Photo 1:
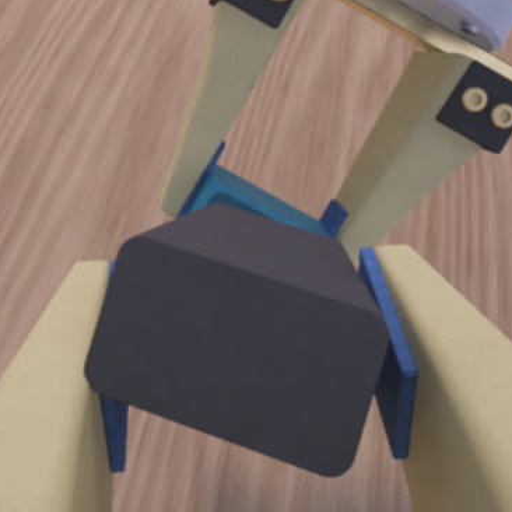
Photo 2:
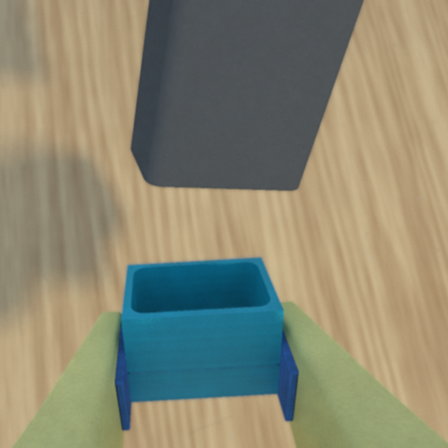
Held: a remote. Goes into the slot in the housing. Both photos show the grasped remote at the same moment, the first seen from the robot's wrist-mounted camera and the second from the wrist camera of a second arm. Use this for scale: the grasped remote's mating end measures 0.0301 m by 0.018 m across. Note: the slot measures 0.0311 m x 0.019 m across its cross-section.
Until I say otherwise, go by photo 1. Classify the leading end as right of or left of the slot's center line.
right

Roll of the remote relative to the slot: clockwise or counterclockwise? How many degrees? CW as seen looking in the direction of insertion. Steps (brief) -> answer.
Across its leading end, its midline runs from (196, 240) to (335, 285)
Matched to the slot, that would run from (202, 225) to (329, 300)
So it's rolled about 13° counterclockwise
Answer: counterclockwise, 13°

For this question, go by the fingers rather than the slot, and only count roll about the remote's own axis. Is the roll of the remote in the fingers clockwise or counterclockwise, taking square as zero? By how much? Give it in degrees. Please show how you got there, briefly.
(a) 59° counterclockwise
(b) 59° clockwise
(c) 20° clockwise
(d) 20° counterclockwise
Across its leading end, its midline runs from (196, 240) to (335, 285)
Square in the fingers, that would run from (193, 265) to (338, 259)
So it's rolled about 20° clockwise
Answer: c

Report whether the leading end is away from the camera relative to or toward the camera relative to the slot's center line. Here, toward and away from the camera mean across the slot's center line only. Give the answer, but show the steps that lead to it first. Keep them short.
Photo 1: leading end at (264, 262), slot at (251, 250)
Photo 2: leading end at (212, 167), slot at (197, 285)
Let g be the gap along the axis, d the offset away from photo 1's camera, and s the offset to the right in photo 1
s ≈ 2.1 mm
In photo 1 it looks 3.0 mm out along the axis: 0.29 g + 0.96 d - 0.02 s = 3.0
In photo 2 it looks 22.4 mm out along the axis: 0.83 g + 0.36 d - 0.43 s = 22.4
Solving: g = 30.7 mm, d = -6.1 mm
Answer: toward

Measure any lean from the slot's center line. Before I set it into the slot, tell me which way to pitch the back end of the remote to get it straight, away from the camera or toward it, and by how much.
Away from the camera by 12°

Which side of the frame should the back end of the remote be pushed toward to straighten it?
Right
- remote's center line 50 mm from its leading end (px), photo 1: (250, 302)
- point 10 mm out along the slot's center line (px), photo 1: (255, 262)
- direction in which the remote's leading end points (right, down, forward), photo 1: [0.16, 0.07, 0.99]
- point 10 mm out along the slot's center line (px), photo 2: (196, 248)
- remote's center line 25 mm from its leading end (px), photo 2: (244, 28)
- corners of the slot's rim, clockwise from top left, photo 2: (133, 268), (255, 260), (273, 305), (129, 314)
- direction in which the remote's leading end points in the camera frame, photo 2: [-0.16, 0.84, 0.51]
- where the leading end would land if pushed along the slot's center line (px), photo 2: (214, 299)
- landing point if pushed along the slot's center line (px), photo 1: (252, 224)

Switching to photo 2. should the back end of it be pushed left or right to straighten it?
left

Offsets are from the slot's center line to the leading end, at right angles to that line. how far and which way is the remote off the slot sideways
3.6 mm right
